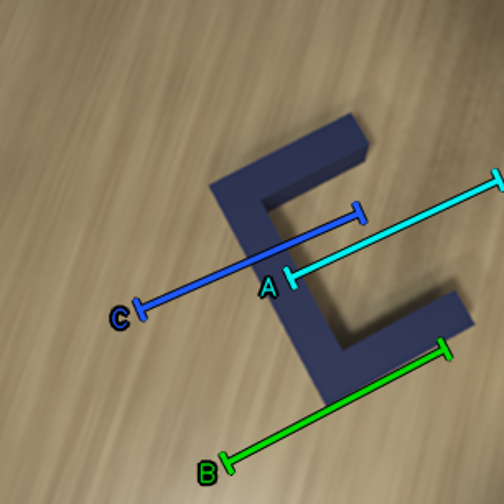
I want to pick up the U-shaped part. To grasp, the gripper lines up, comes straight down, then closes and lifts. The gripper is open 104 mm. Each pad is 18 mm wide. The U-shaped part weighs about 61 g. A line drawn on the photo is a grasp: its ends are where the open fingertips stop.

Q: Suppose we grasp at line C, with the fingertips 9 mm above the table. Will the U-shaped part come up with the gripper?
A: Yes.
